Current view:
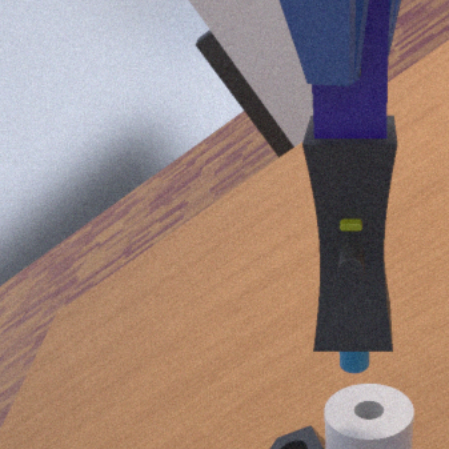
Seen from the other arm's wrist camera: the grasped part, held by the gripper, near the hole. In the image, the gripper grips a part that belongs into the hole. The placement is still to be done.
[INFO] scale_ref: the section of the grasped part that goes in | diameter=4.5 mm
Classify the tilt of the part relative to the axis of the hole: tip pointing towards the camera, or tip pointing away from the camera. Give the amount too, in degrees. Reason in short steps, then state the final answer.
Tip at [354, 365]
30 mm back along its center line: [351, 171]
If it were straight, that would be at [351, 171]
The difference has a component of 0.0 px towards the camera
At about 2.48 px/mm, that's 0.0 / 2.48 = 0.0 mm
Its tail end leans asin(0.0 / 30) = 0° that way
Final answer: 0°
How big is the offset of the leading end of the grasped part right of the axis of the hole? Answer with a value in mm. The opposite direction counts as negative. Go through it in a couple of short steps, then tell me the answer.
Tip at [354, 365], hole at [369, 409]
Gap along the axis ≈ 8.1 mm
Pushed straight in, it lands at [355, 407]
Its miss has a component of 13.9 px left
Scale that way ≈ 6.34 px/mm
Offset = 13.9 / 6.34 = 2.2 mm
Final answer: -2.2
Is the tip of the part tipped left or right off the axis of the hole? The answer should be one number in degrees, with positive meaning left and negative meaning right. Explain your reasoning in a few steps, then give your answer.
Tip at [354, 365]
30 mm back along its center line: [351, 171]
If it were straight, that would be at [351, 171]
The difference has a component of 0.0 px right
At about 7.81 px/mm, that's 0.0 / 7.81 = 0.0 mm
Its tail end leans asin(0.0 / 30) = 0° that way
Final answer: 0
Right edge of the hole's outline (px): [384, 409]
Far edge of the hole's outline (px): [368, 400]
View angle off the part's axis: 56°
